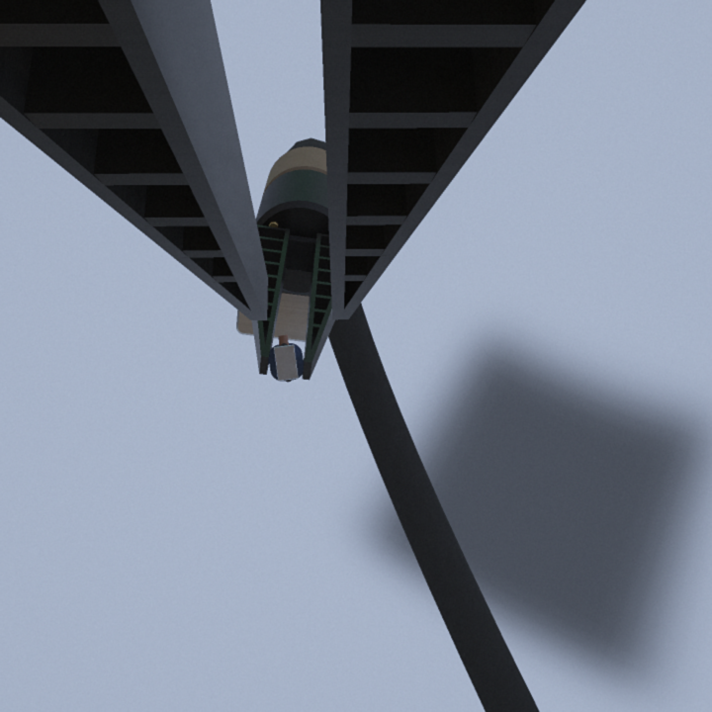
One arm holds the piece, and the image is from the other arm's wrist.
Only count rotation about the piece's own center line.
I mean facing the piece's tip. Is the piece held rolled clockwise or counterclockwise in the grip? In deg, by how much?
15 deg counterclockwise
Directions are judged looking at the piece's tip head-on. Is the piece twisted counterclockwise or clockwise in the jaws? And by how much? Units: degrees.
15 deg counterclockwise
